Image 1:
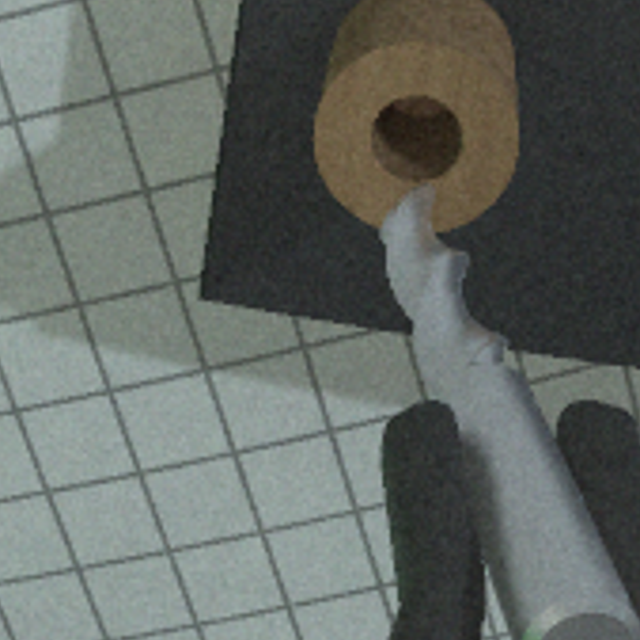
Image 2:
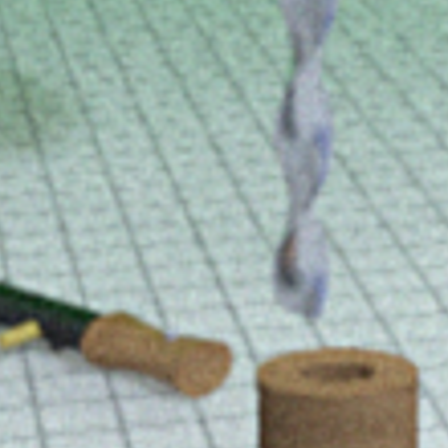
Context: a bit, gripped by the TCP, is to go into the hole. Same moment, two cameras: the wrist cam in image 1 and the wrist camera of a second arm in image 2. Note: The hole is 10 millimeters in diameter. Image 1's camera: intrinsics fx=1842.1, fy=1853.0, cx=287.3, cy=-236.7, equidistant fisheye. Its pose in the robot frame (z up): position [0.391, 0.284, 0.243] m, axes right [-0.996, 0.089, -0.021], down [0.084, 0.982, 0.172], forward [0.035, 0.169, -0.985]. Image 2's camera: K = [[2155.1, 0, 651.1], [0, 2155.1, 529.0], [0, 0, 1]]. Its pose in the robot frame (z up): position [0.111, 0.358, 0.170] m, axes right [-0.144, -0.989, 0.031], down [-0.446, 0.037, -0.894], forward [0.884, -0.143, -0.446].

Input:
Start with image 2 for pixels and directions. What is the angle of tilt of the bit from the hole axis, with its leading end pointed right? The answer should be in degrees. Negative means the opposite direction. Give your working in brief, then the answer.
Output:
Leading end at (299, 308)
30 mm back along its center line: (304, 97)
If it were straight, that would be at (293, 86)
The difference has a component of 10.7 px right
At about 7.84 px/mm, that's 10.7 / 7.84 = 1.4 mm
Its back end leans asin(1.4 / 30) = 3° that way, so its leading end points left
So: -3
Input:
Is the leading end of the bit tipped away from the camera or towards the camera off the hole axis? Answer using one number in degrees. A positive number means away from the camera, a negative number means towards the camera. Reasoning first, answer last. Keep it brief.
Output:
If it were straight, the bit would be seen about 74° from end-on
It's seen about 64° from end-on
Its back end leans 74 - 64 = 10° towards the camera, so its leading end points away from the camera
So: 10
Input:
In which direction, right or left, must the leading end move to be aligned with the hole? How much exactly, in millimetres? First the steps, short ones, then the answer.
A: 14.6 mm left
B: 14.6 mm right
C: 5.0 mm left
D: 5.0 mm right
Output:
Leading end at (299, 308), hole at (337, 370)
Gap along the axis ≈ 8.6 mm
Pushed straight in, it lands at (300, 368)
Its miss has a component of 36.8 px left
Scale that way ≈ 7.39 px/mm
Offset = 36.8 / 7.39 = 5.0 mm
So: D
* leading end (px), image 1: (407, 214)
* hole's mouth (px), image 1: (416, 140)
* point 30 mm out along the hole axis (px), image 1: (405, 254)
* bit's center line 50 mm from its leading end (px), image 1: (490, 422)
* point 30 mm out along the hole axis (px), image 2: (333, 153)
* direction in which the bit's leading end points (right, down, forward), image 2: [-0.11, 0.85, 0.52]
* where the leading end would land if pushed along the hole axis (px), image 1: (410, 183)
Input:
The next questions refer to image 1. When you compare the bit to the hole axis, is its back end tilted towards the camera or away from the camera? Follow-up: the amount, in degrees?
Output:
towards, 4°
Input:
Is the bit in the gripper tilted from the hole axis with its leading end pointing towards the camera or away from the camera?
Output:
away
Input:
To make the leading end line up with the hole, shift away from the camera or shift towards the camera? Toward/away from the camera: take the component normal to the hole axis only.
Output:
towards
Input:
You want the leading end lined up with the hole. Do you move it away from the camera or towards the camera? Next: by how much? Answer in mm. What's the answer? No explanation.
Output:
towards, 5.1 mm
